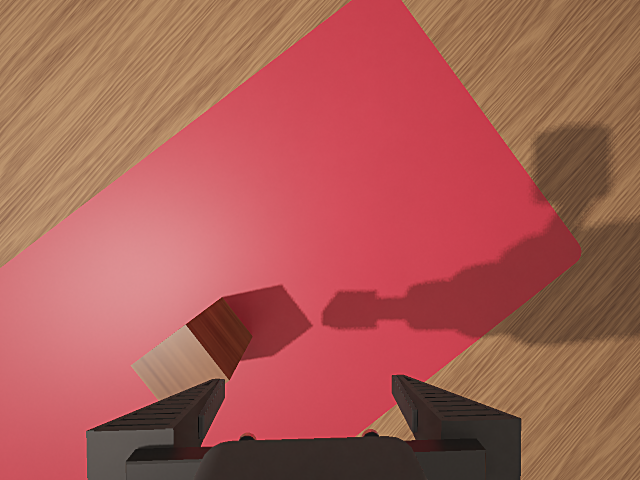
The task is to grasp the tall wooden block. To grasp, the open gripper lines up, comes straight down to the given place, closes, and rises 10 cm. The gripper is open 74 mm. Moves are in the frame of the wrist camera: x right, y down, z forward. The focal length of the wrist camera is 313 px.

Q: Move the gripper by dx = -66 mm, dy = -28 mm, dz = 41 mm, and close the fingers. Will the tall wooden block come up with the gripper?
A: No

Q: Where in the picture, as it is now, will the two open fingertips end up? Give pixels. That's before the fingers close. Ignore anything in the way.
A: (130, 306) and (261, 304)

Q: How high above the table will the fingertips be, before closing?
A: 34 mm

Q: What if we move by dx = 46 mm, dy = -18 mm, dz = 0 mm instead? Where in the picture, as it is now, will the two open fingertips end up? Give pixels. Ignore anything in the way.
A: (329, 347) and (493, 344)

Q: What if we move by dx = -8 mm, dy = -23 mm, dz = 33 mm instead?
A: (228, 316) and (362, 314)
